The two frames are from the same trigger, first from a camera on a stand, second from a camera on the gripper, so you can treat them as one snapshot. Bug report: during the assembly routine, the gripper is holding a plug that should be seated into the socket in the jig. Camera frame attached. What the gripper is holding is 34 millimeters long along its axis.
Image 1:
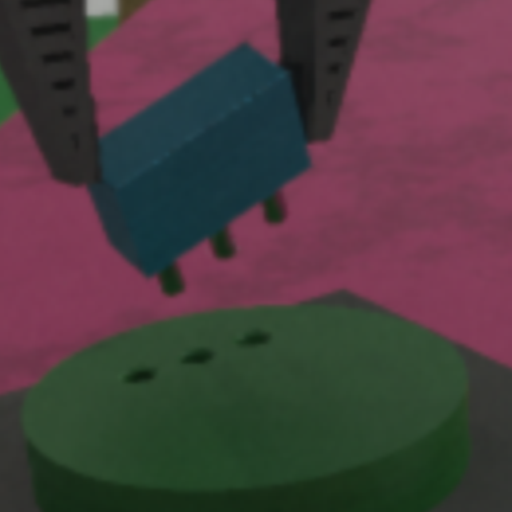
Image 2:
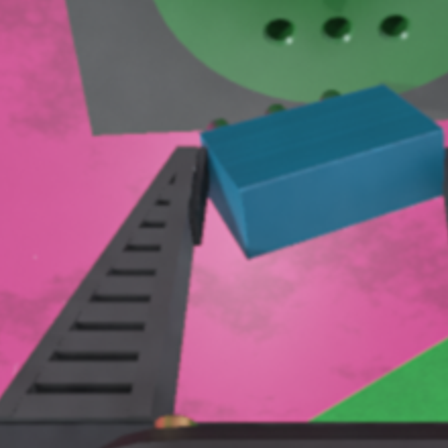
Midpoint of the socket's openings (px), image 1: [196, 356]
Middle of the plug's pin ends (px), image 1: [225, 251]
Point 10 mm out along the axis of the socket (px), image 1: [190, 305]
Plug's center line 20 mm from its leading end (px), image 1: [200, 173]
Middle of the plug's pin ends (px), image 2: [275, 114]
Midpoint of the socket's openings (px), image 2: [337, 30]
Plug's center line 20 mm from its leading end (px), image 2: [315, 156]
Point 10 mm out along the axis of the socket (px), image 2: [342, 60]
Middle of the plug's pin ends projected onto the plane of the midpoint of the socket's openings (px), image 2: [273, 69]
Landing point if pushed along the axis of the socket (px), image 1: [232, 321]
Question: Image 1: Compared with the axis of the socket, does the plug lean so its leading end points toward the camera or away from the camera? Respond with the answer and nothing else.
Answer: Away
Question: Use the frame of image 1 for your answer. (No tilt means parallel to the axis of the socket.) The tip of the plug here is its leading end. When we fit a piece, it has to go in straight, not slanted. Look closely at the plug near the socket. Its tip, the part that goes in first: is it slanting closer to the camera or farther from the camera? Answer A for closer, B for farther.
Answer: B
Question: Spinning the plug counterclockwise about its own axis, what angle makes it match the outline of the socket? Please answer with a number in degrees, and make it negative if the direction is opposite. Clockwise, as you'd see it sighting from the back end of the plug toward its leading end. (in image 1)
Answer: -1
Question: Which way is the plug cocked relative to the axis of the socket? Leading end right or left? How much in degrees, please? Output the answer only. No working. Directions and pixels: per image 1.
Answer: 9° right
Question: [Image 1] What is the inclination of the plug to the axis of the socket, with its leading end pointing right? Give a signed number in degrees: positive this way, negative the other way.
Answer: 9
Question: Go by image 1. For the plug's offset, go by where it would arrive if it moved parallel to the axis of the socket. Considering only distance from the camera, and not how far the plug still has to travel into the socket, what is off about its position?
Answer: It is too far from the camera
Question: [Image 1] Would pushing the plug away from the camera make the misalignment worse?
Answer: Yes
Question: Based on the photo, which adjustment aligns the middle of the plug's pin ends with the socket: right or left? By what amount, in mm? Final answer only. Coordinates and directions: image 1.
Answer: 7 mm left
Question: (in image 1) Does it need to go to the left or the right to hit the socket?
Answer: left
